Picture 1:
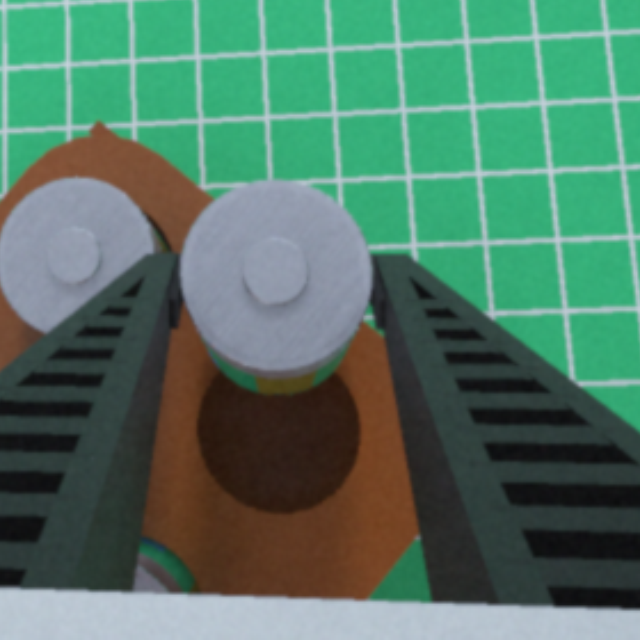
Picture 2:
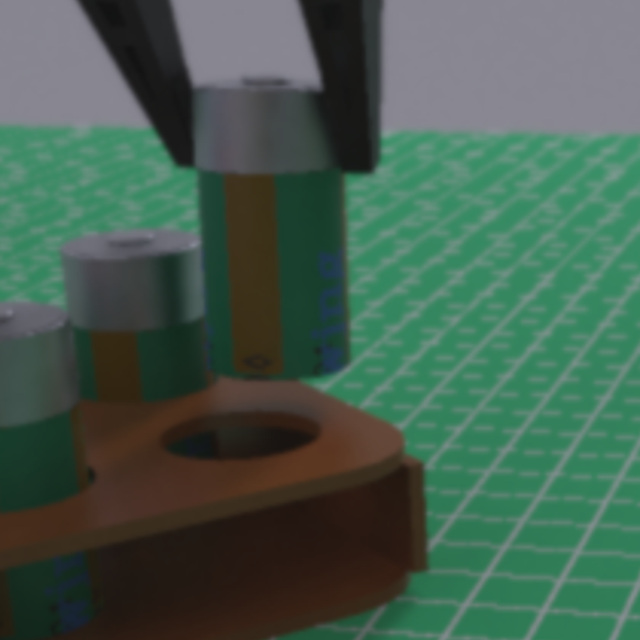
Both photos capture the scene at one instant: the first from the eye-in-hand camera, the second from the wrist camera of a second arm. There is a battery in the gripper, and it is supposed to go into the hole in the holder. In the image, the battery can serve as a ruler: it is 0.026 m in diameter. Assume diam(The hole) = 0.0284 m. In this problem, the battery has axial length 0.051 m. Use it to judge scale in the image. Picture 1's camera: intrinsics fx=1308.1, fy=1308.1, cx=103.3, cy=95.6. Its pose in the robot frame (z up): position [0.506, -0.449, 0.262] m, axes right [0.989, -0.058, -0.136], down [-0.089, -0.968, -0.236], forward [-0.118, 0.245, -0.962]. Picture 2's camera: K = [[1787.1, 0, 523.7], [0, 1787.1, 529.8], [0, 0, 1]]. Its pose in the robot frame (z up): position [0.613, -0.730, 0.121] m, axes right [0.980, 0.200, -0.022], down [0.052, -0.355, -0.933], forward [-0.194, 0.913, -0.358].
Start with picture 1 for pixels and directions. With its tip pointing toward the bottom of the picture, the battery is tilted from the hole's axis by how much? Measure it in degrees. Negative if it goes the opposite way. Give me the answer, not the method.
3

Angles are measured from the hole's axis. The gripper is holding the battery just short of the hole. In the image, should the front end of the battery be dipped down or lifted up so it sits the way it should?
up

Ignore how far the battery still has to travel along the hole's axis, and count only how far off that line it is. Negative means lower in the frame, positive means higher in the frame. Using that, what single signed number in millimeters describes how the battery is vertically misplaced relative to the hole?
+19 mm

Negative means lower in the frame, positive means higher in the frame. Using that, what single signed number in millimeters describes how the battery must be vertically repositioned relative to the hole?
-19 mm

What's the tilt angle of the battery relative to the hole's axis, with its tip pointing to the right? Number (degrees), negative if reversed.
-1
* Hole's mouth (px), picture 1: (278, 429)
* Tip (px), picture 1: (276, 317)
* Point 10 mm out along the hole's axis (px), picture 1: (277, 429)
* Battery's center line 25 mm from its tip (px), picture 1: (275, 297)
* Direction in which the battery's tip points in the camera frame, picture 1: [0.13, 0.28, 0.95]
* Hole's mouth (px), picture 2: (240, 434)
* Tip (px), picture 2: (279, 365)
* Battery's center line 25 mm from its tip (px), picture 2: (273, 228)
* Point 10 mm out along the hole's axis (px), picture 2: (236, 379)
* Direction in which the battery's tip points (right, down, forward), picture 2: [0.00, 0.95, 0.32]
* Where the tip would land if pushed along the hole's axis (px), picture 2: (282, 404)
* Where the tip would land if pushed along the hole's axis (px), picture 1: (276, 320)

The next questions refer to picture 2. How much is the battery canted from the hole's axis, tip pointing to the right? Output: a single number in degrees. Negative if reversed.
-2
